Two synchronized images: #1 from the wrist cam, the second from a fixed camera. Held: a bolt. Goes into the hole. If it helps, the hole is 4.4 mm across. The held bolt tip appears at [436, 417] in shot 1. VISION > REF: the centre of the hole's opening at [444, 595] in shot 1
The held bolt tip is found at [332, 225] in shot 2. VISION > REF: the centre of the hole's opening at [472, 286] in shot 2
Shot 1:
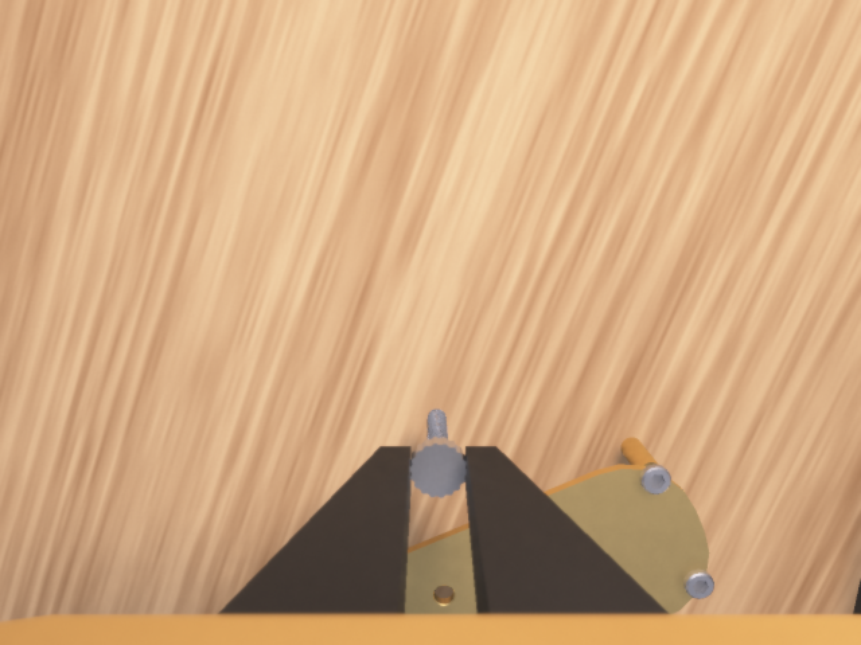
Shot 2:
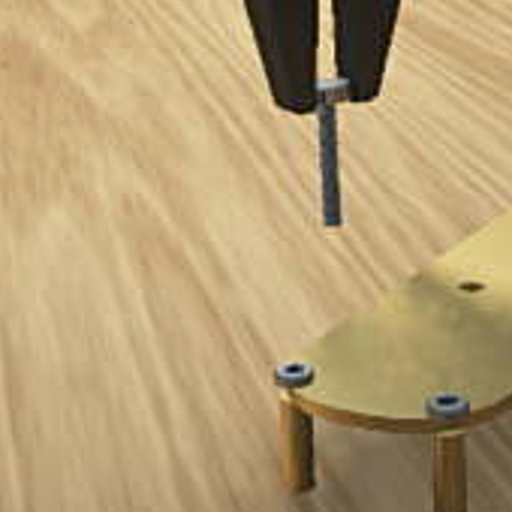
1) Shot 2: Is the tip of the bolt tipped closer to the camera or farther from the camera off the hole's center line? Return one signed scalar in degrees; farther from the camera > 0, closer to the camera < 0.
-1
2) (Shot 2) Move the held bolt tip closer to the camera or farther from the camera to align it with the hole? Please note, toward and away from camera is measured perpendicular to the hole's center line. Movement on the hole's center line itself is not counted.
closer
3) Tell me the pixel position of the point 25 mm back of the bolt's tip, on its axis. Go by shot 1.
[438, 462]
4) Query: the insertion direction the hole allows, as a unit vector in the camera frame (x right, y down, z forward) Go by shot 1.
[0.00, -0.19, 0.98]
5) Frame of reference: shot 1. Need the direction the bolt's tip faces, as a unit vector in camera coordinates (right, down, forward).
[0.00, -0.18, 0.98]
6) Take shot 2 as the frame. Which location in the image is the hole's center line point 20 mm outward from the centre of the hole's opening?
[470, 178]
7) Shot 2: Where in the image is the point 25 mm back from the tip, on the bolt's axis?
[326, 101]
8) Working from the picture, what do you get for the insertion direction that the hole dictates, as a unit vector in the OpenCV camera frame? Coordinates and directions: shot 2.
[0.03, 0.97, 0.25]
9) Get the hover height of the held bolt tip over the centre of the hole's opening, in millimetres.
1.5 mm
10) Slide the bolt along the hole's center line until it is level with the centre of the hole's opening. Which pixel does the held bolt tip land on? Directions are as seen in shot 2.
[333, 232]
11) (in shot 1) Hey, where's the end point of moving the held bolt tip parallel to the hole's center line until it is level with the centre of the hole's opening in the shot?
[436, 415]
